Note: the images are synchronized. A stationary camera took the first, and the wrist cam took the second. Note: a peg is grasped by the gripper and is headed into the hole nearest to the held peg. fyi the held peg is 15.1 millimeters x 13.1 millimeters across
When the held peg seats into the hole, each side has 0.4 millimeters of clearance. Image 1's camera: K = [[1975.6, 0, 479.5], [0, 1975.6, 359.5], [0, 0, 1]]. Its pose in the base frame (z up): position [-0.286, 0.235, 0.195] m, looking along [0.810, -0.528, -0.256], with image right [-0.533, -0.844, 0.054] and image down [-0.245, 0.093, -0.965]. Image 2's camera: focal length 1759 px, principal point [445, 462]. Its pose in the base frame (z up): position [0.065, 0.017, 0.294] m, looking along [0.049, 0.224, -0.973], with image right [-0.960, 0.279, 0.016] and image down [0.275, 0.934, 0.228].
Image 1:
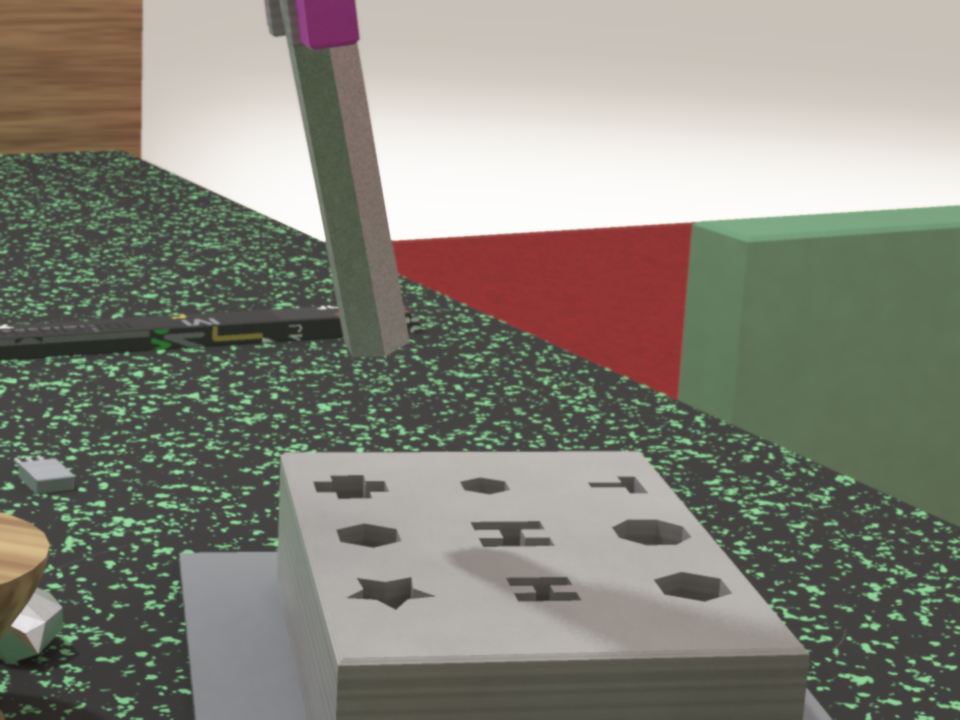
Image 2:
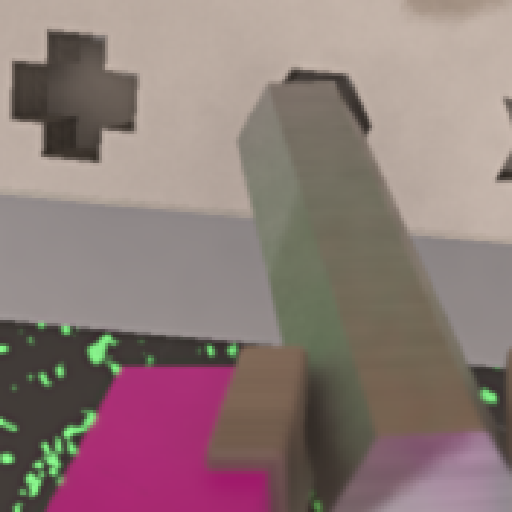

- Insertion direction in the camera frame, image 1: [-0.05, 0.97, 0.26]
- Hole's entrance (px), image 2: [316, 121]
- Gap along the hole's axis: 45.6 mm
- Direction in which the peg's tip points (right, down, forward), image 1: [0.14, 0.88, 0.46]
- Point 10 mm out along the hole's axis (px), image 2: [312, 124]
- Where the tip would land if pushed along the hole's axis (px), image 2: [321, 122]
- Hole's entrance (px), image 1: [368, 535]

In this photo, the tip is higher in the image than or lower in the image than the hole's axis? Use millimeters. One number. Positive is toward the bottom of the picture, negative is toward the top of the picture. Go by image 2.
0.1
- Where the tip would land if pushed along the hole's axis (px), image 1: [368, 536]
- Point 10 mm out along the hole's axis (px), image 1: [370, 493]
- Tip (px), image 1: [377, 342]

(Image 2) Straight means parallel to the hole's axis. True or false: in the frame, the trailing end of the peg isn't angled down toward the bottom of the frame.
False

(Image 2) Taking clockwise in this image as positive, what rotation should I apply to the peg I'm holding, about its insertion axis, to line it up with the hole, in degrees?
+6°
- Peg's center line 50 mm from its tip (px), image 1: [338, 132]
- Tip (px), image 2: [301, 137]

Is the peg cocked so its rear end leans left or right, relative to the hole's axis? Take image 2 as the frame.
Right
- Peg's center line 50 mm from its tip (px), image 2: [355, 297]
